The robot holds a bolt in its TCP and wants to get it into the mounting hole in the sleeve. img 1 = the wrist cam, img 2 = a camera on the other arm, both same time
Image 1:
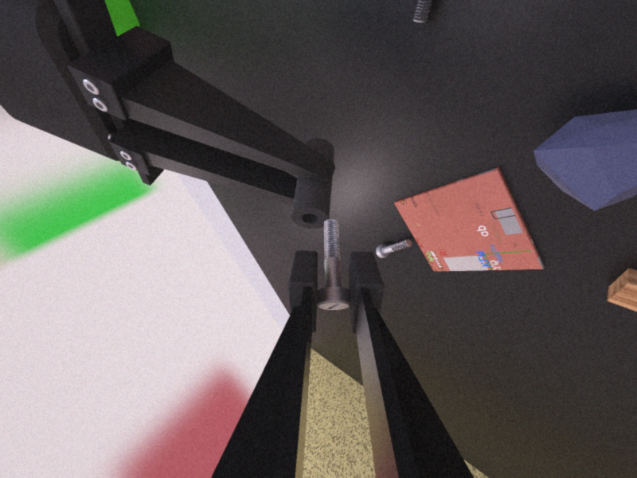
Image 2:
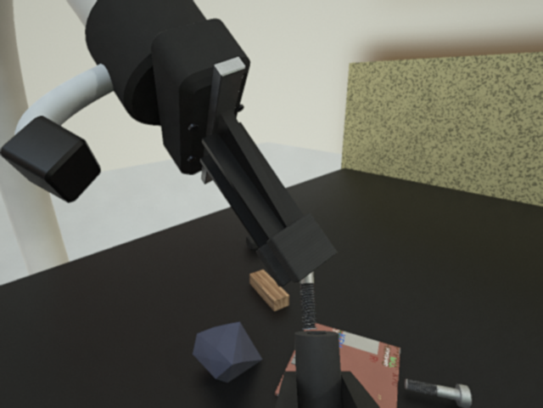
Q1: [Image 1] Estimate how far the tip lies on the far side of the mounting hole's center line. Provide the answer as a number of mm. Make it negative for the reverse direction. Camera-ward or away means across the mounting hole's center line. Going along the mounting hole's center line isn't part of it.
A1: 0.6
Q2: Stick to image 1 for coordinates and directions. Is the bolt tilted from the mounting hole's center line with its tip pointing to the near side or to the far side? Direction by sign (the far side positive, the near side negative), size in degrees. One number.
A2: 0
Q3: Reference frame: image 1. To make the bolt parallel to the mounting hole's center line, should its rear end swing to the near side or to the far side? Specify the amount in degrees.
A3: 0°
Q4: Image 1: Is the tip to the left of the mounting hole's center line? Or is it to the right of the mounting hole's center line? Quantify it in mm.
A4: 11.5 mm right
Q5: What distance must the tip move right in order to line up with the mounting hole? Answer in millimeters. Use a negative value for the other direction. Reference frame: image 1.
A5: -11.5
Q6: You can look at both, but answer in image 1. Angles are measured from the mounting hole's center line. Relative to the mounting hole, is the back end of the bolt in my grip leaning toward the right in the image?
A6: Yes
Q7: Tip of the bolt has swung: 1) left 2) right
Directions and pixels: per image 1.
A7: 1
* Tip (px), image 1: (331, 222)
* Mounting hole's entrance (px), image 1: (309, 218)
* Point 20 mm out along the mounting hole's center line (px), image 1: (305, 252)
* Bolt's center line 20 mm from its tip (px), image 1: (332, 256)
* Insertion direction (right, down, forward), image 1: [0.09, -0.87, 0.48]
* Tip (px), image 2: (309, 329)
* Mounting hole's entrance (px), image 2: (316, 333)
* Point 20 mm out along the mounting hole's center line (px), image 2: (314, 289)
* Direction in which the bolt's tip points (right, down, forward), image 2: [0.04, 0.94, -0.34]
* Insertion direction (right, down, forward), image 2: [0.01, 0.97, -0.26]
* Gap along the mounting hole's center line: 0.4 mm
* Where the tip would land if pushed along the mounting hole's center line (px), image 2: (309, 330)
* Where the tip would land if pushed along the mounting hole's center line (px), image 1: (331, 221)
